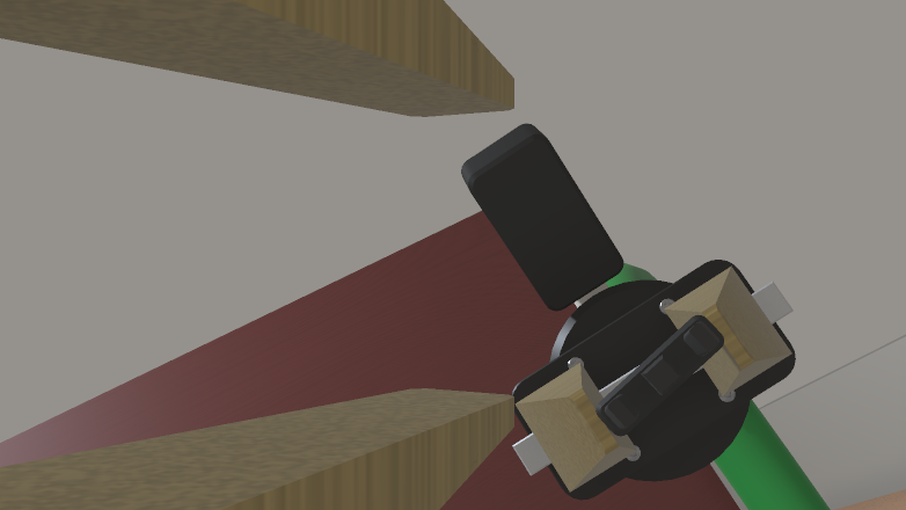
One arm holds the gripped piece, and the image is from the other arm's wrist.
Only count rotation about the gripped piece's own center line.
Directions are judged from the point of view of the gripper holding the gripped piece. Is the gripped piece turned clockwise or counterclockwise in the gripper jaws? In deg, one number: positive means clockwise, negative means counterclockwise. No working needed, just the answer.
10

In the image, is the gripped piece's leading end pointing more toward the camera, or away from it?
Toward
